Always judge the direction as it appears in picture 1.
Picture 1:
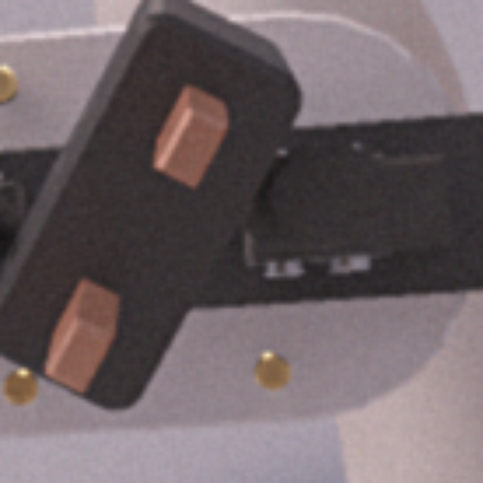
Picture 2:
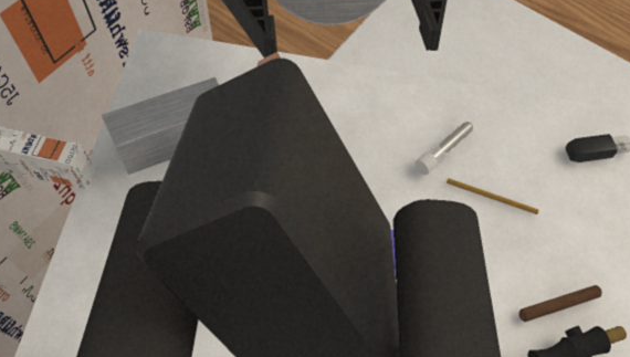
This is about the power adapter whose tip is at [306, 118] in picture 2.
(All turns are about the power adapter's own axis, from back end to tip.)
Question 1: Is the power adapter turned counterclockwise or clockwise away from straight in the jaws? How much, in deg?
Clockwise, 32°
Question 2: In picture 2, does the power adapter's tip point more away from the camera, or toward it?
Away
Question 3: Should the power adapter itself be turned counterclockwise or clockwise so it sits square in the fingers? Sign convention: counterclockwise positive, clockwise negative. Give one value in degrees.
+32
